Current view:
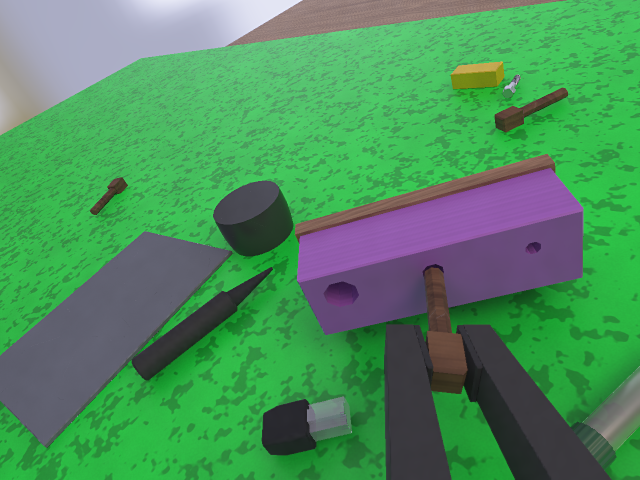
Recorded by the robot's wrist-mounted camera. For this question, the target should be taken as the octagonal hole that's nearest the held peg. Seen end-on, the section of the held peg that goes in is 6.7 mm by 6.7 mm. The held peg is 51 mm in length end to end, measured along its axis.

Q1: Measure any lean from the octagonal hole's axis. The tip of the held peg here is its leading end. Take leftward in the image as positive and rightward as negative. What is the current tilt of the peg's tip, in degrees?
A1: -6°

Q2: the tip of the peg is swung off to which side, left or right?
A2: right

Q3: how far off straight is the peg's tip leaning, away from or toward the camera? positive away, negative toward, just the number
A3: +7°

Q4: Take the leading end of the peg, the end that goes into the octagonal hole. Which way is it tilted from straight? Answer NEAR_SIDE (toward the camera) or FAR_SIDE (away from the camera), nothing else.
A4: FAR_SIDE

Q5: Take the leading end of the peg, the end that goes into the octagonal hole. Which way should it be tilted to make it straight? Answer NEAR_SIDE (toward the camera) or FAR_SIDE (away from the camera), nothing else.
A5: NEAR_SIDE
